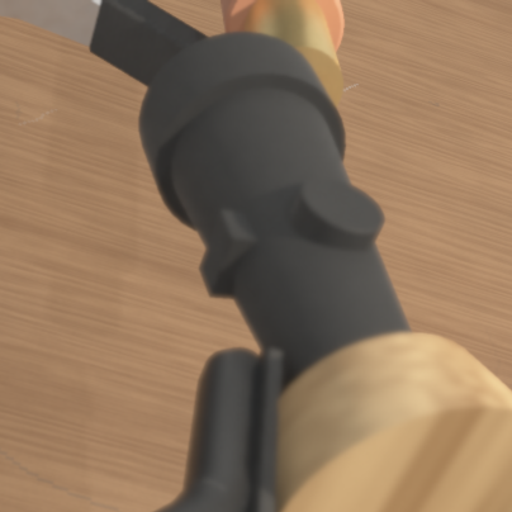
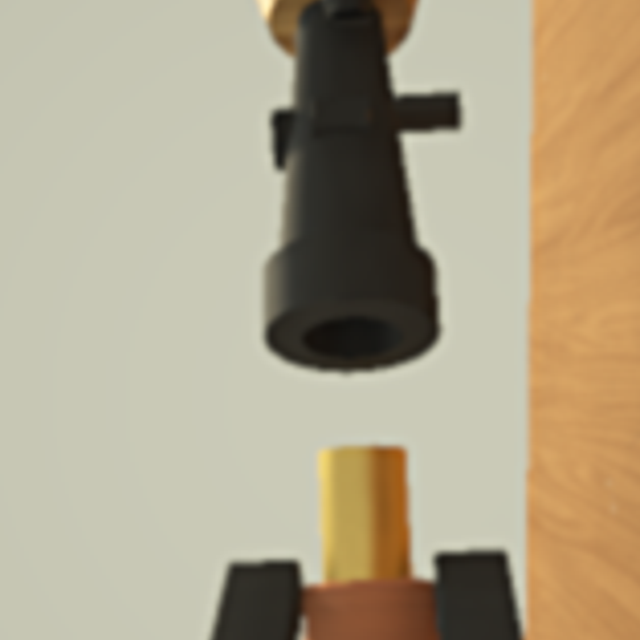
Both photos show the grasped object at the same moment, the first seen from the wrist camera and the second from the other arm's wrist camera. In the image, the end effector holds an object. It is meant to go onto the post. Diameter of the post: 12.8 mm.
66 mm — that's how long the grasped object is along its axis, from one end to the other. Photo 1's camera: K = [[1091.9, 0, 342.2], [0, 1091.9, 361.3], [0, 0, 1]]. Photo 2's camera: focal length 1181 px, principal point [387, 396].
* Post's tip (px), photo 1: [299, 88]
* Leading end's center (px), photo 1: [231, 116]
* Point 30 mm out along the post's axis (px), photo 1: [328, 207]
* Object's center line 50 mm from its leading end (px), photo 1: [359, 388]
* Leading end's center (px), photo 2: [352, 338]
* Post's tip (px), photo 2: [362, 451]
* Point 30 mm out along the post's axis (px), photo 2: [353, 253]
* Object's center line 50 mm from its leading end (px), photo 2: [341, 44]
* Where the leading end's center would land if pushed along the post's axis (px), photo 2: [357, 439]
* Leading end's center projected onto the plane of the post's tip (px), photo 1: [224, 65]
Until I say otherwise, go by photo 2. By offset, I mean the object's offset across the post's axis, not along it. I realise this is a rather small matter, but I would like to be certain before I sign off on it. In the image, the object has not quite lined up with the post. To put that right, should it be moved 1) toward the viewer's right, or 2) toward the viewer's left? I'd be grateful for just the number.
1
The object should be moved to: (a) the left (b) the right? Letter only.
b
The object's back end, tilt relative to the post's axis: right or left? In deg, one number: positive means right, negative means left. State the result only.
0
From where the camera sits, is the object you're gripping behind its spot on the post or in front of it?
In front
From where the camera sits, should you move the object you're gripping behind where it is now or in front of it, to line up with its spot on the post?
Behind
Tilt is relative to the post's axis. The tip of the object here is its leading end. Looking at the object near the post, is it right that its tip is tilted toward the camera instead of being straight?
Yes
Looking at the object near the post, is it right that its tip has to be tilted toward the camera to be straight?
No
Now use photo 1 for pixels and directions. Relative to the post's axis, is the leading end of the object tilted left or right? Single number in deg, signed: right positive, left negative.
-10
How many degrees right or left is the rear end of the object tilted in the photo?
10° right.
